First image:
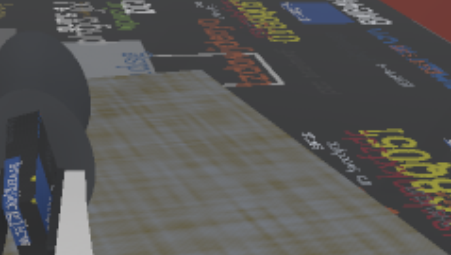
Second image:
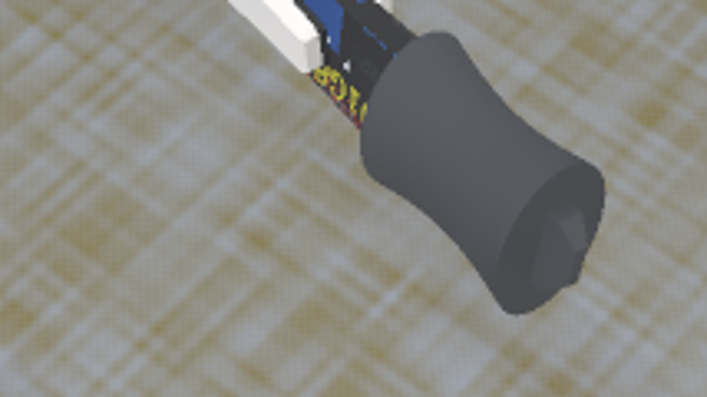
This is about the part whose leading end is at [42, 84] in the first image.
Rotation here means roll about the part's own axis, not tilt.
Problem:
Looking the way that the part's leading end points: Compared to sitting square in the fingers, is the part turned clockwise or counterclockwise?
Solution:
Counterclockwise

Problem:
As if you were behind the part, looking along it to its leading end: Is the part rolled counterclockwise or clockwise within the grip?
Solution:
Counterclockwise

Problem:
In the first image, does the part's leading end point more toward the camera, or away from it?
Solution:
Away

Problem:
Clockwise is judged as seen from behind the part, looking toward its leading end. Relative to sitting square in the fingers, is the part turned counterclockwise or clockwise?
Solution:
Counterclockwise

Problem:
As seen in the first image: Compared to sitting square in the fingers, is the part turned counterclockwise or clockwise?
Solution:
Counterclockwise
